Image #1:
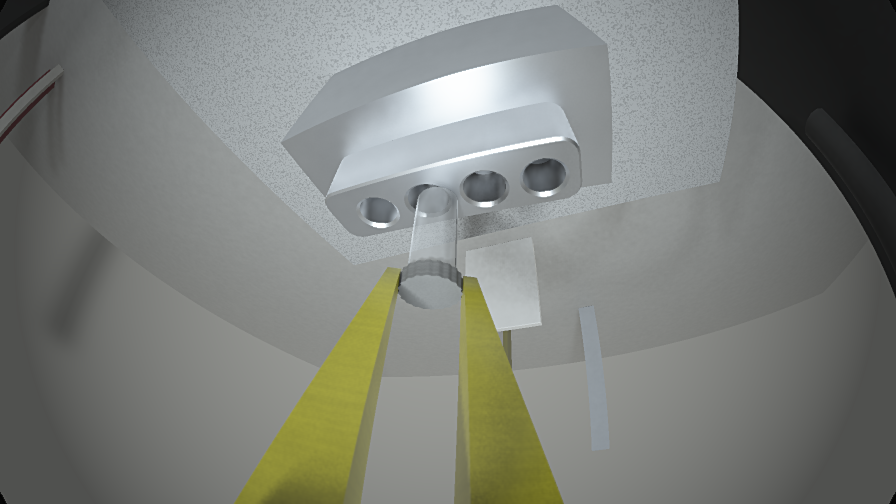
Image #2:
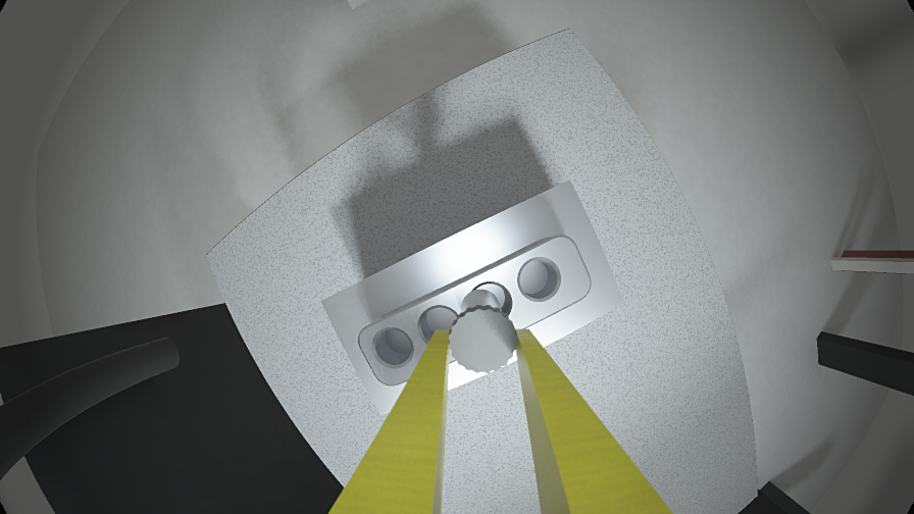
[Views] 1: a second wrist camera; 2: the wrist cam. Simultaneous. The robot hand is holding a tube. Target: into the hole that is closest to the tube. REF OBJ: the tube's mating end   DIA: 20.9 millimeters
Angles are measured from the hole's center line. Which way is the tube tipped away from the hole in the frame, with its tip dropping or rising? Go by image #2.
rising

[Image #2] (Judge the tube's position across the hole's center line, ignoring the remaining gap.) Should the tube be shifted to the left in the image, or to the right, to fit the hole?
It should be shifted to the right.

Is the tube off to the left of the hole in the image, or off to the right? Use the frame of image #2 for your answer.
It's off to the left.

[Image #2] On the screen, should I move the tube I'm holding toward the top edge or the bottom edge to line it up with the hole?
top
